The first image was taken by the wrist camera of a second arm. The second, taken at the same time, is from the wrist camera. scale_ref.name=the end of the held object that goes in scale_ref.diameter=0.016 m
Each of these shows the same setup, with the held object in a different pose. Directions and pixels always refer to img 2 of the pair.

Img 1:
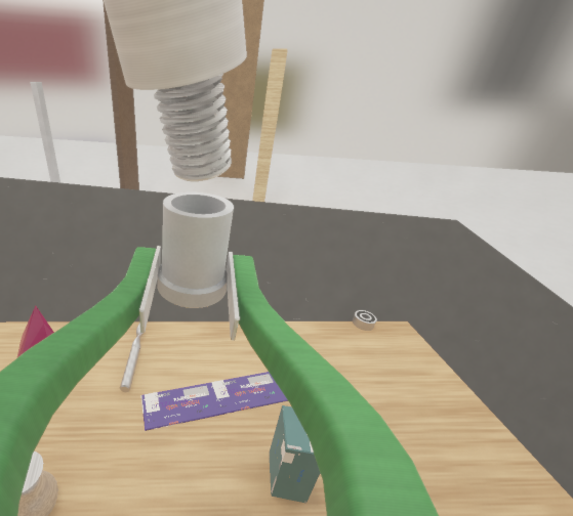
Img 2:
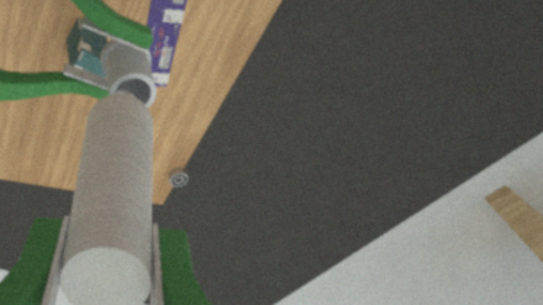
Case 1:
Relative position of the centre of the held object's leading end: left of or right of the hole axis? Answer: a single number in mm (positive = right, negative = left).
-6
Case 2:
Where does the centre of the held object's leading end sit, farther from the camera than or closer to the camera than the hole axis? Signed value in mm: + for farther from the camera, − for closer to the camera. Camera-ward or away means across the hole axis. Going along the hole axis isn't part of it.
-4
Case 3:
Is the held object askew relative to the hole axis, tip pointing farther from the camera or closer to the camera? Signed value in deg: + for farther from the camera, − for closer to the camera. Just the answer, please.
19.7
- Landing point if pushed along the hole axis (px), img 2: [118, 90]
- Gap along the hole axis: 13 mm

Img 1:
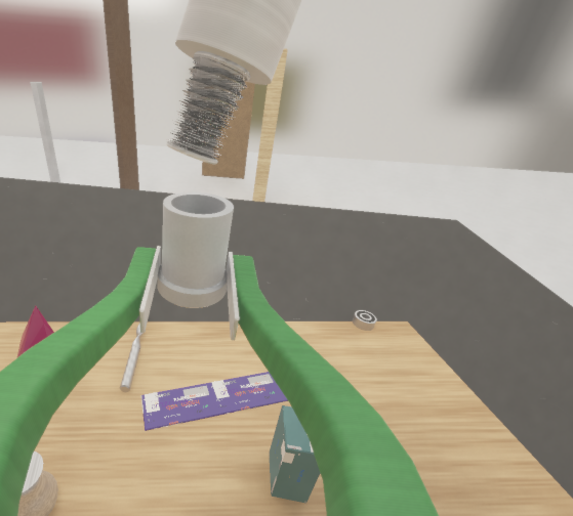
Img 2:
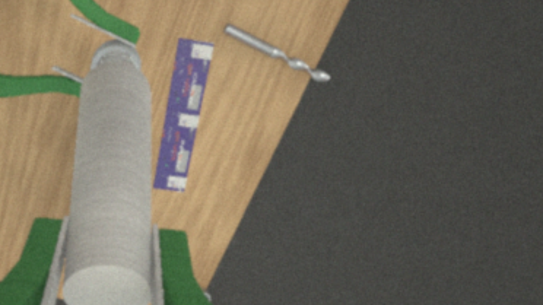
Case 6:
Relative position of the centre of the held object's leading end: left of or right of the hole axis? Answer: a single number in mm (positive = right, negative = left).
1
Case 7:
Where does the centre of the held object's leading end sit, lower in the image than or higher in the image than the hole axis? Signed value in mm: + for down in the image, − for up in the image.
-3
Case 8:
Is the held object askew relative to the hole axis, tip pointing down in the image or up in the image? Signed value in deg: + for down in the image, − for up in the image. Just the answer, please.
-17.8
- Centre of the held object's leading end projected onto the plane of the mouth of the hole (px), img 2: [117, 65]
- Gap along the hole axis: 14 mm
